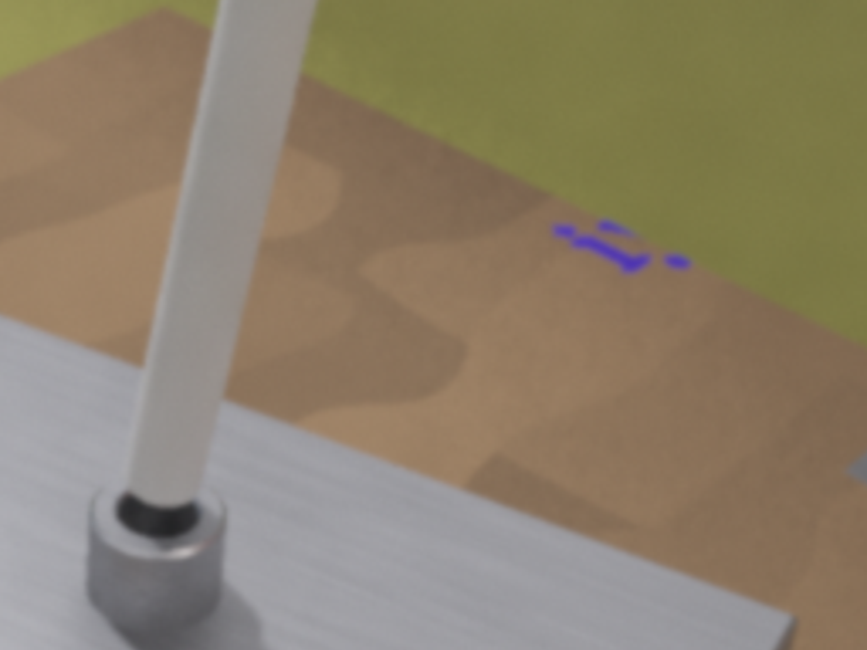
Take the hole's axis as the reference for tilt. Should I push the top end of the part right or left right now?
Left
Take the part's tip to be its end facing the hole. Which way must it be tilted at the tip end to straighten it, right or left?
right
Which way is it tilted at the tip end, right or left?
left
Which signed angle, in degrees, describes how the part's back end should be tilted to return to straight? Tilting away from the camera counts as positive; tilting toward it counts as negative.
+6.3°
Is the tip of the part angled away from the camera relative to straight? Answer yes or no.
yes
